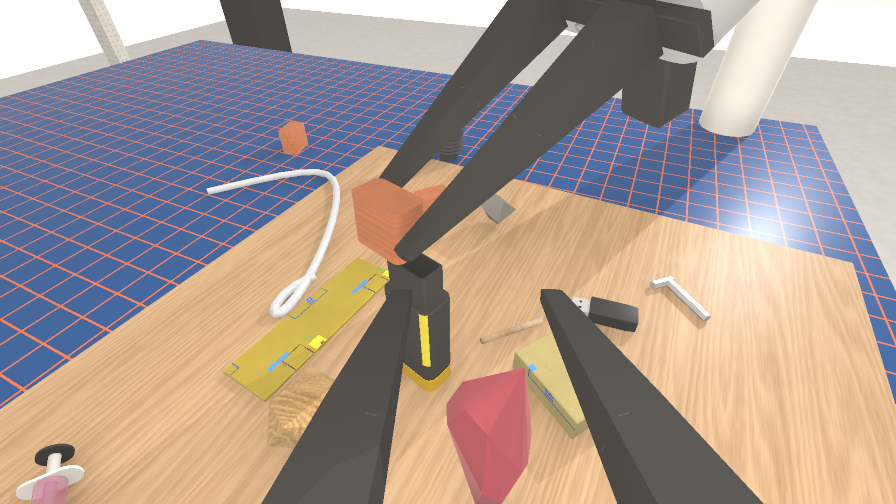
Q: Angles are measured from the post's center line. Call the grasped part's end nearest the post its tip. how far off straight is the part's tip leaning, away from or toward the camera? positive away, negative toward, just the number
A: -2°
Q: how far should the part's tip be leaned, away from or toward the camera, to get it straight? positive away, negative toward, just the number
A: +2°
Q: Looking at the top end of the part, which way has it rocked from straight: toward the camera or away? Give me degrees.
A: Away from the camera, 2°
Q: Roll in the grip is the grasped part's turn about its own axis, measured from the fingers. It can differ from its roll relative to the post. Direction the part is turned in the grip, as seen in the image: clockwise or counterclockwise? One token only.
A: counterclockwise
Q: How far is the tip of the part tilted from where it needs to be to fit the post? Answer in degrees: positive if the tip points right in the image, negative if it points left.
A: -2°
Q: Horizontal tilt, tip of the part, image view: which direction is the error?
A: Left
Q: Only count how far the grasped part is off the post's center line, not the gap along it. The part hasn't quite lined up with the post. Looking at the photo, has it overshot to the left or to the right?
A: It has overshot to the left.
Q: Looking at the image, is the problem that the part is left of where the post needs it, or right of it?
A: It's left of it.
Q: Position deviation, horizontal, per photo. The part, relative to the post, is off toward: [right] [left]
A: Left
